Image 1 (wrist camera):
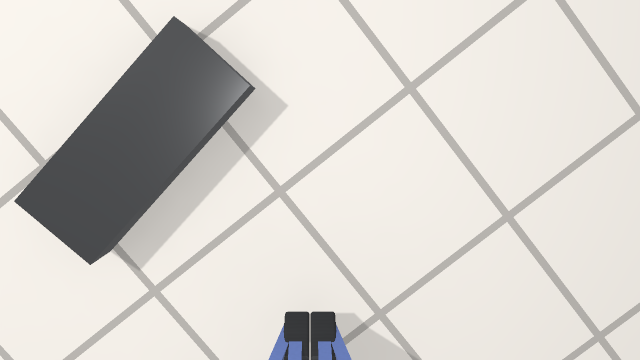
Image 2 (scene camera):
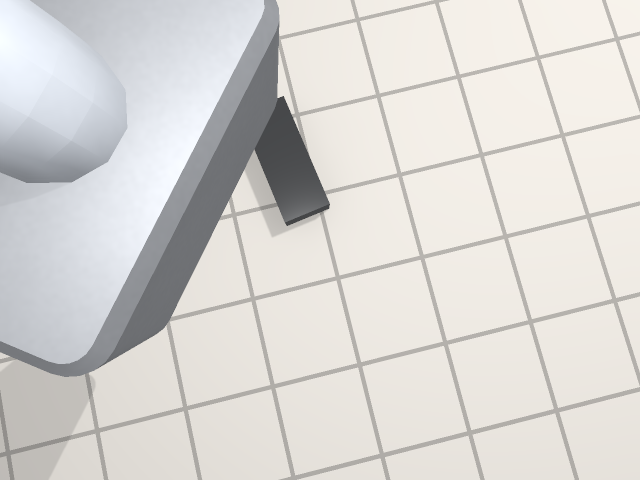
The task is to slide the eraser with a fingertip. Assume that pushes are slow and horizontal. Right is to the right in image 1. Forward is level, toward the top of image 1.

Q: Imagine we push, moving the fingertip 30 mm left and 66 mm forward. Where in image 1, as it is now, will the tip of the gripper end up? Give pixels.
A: (172, 35)

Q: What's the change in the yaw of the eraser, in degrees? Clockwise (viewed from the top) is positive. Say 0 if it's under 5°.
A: -40
